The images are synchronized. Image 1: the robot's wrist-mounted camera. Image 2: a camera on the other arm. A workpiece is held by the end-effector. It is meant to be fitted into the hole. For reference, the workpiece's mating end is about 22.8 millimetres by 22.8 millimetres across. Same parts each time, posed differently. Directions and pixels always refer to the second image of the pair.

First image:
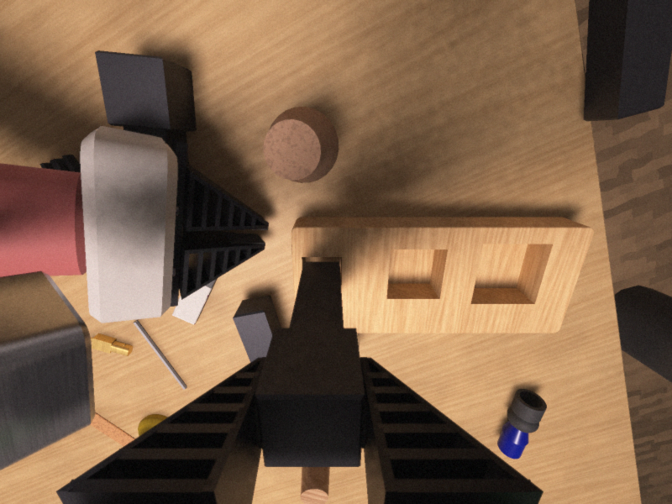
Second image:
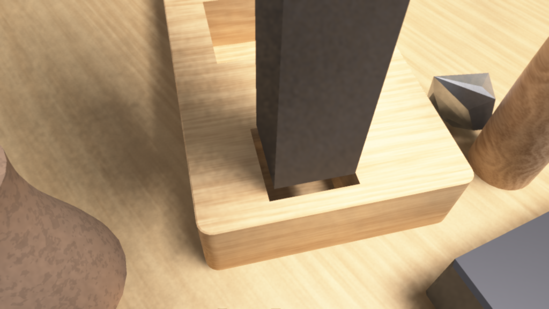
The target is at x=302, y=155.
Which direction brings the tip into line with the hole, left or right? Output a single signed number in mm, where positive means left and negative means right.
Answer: 0.0

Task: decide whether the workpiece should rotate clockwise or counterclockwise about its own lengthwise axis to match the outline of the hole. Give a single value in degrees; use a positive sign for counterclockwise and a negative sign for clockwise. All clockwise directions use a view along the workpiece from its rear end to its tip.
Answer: 0

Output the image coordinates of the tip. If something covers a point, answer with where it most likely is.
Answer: x=303, y=150

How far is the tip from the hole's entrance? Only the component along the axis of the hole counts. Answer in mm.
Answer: 2.2 mm

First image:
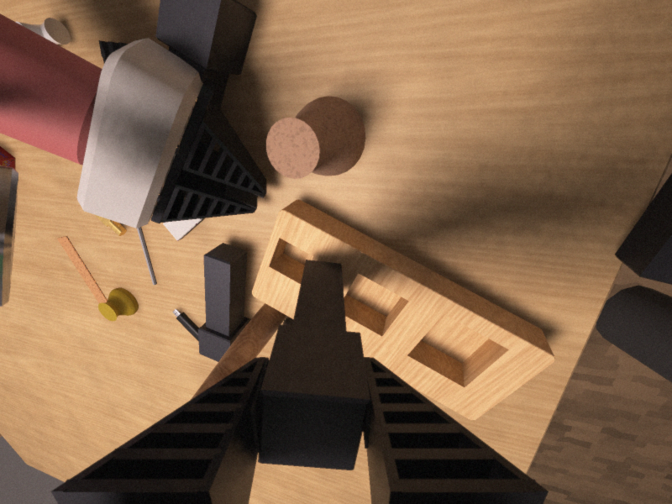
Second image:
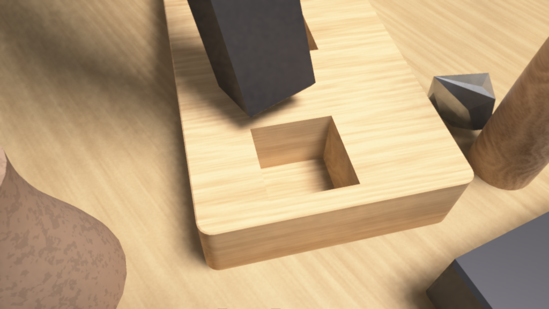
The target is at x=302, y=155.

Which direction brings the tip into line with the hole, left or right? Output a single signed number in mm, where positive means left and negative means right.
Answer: -12.4

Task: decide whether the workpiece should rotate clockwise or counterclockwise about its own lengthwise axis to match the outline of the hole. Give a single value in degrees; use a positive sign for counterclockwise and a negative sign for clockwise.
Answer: -17

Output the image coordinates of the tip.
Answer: x=266, y=87

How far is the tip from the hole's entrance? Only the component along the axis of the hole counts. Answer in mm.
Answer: 5.0 mm

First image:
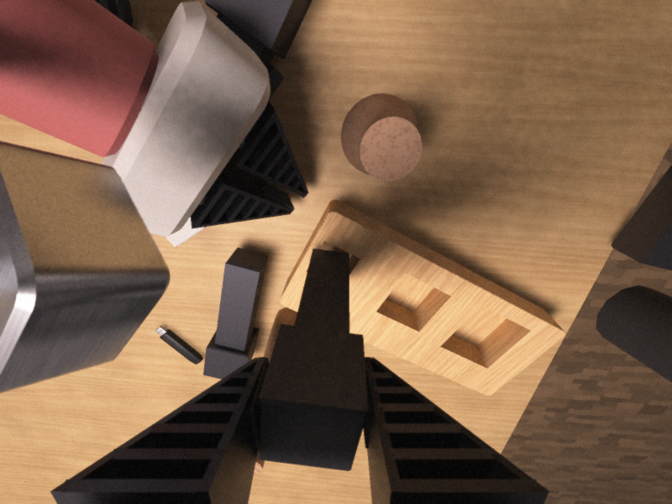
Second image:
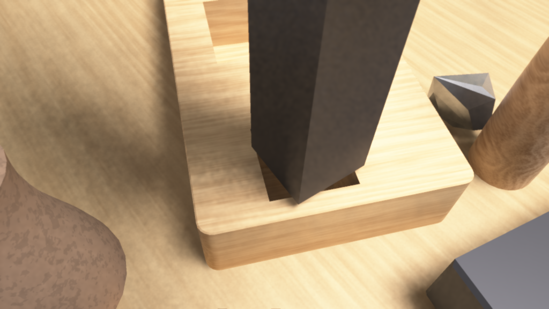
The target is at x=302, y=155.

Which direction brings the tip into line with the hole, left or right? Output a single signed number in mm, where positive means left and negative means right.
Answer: 1.2

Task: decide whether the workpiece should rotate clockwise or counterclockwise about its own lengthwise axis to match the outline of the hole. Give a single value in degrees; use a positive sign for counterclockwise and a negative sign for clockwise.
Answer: -21

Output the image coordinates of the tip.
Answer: x=306, y=158

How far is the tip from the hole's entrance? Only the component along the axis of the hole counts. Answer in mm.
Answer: 1.7 mm

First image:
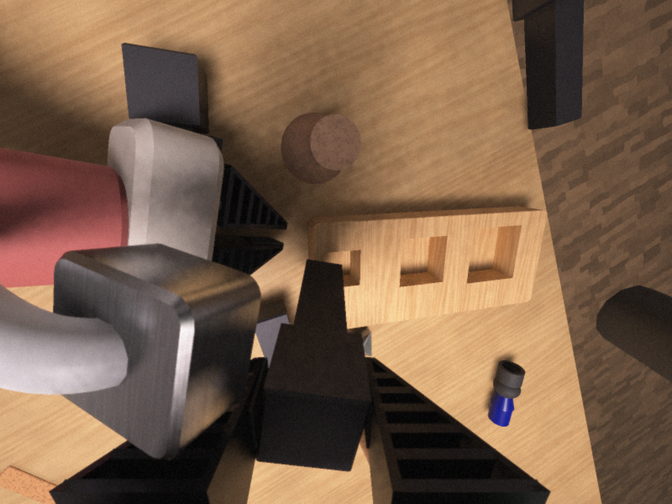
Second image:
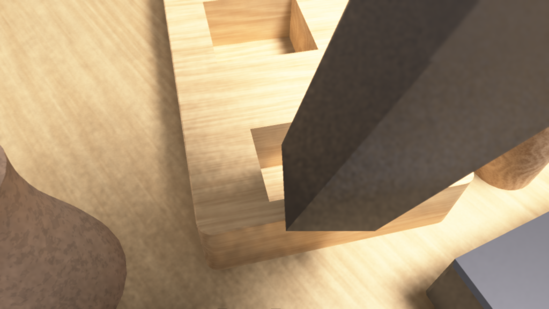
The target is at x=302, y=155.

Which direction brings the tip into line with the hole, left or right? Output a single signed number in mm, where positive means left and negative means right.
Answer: 7.7

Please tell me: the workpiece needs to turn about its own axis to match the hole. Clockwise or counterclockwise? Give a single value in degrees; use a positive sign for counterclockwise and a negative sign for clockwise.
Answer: 10

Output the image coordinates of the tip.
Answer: x=325, y=188

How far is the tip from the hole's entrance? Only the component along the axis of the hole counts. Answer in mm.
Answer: 6.4 mm

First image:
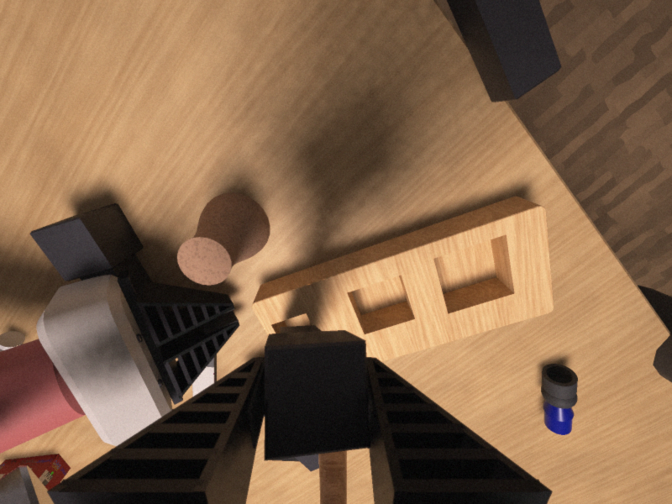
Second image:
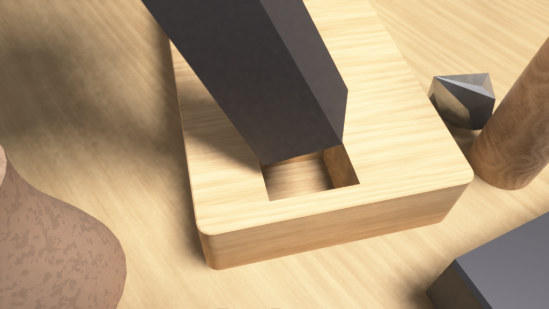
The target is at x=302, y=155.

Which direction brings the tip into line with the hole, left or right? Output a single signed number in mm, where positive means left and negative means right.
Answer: 0.6

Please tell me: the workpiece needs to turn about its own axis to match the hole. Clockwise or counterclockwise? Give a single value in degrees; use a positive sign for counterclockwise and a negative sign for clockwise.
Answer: 22

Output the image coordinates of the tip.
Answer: x=308, y=129

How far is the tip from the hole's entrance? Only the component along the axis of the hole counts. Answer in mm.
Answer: 9.2 mm

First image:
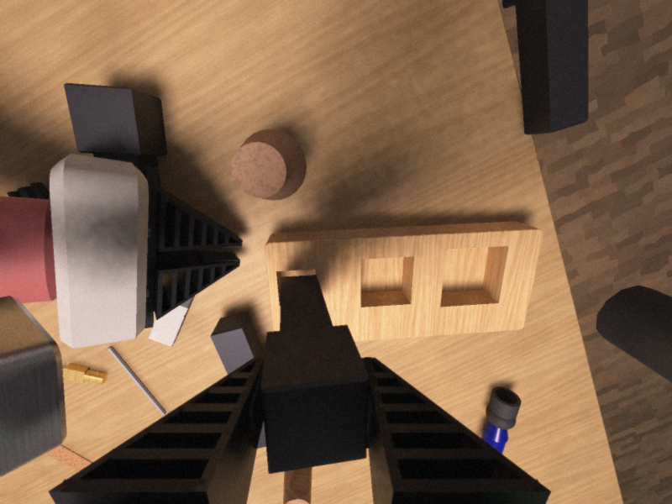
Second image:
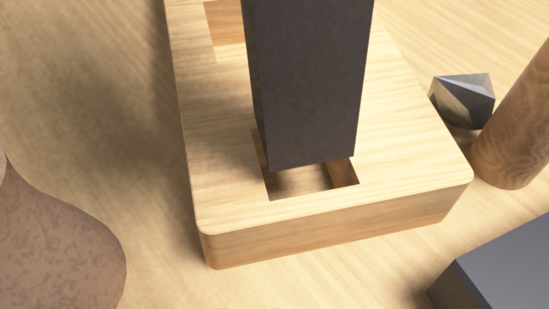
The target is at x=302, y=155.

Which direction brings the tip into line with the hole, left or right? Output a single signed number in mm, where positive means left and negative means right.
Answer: -1.1

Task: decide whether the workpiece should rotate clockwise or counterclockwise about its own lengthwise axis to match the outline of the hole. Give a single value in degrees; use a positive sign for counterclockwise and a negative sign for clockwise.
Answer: 2

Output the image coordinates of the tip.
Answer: x=301, y=136

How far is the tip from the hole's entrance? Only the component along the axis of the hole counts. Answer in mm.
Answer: 6.4 mm
